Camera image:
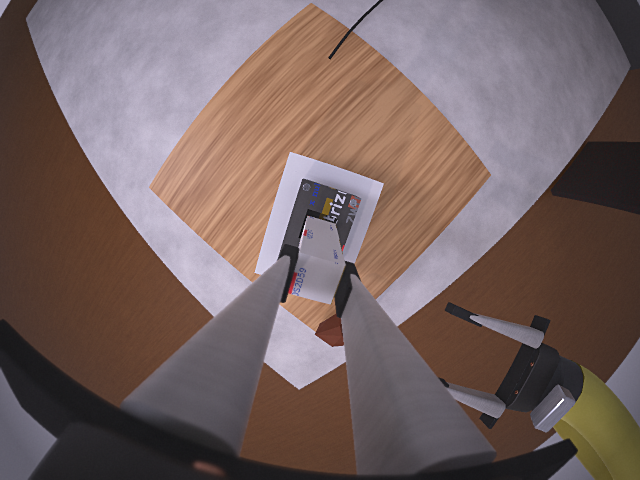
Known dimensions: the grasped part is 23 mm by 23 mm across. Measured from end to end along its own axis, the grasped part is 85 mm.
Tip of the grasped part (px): [317, 233]
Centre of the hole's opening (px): [317, 228]
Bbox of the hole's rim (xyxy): [298, 208, 337, 247]
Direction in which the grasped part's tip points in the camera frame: [0.00, -0.29, 0.96]
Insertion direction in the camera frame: [-0.01, -0.25, 0.97]

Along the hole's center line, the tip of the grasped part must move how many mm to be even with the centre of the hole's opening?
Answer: Unclear from nearly end-on: roughly 0 to 16 mm. A look from the side would help.
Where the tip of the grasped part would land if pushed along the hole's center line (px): [317, 229]

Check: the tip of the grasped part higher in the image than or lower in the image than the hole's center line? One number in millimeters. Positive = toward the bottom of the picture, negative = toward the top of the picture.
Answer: 1.2

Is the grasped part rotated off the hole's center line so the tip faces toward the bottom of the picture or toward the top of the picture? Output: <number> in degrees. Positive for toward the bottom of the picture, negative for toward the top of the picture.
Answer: -2.8

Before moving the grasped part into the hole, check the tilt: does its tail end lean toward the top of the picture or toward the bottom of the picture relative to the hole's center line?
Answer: Down

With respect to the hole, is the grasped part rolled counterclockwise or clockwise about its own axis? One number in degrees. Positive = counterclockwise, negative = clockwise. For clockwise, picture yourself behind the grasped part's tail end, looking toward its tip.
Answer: 1.5
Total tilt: 2.8°
